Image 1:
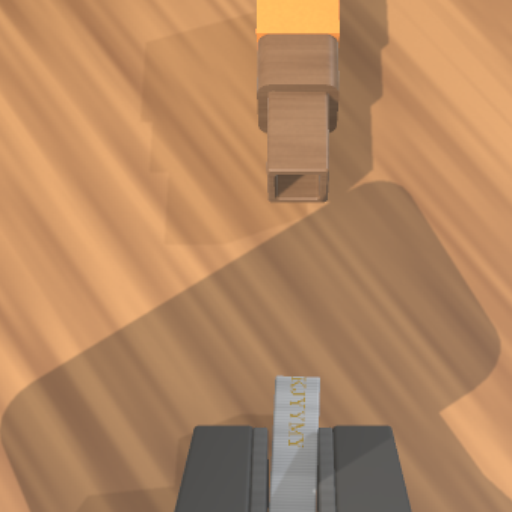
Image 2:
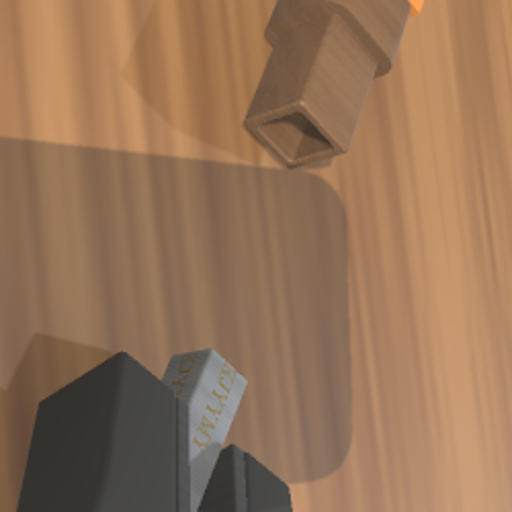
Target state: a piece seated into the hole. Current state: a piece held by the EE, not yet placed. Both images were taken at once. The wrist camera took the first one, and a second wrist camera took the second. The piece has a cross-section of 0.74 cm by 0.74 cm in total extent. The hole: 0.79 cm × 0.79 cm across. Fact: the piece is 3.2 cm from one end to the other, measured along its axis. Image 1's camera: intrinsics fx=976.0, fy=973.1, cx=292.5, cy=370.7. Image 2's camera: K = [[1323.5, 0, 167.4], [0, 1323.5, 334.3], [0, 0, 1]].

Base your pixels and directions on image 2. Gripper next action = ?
It's lined up and straight, so push it straight in.
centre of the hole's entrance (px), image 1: (298, 187)
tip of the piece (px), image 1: (297, 384)
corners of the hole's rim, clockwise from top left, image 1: (276, 175), (320, 175), (319, 199), (276, 199)
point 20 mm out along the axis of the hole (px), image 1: (298, 285)
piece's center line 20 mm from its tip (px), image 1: (293, 501)
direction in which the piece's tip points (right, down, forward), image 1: [0.04, -0.93, 0.37]
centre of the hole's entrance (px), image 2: (295, 138)
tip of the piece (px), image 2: (209, 369)
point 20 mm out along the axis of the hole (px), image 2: (253, 252)
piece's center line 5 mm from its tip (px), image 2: (195, 402)
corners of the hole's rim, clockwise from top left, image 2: (256, 127), (299, 112), (333, 149), (290, 162)
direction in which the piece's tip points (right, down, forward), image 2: [0.35, -0.80, 0.49]
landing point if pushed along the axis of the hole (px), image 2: (294, 137)
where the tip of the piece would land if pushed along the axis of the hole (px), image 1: (297, 187)
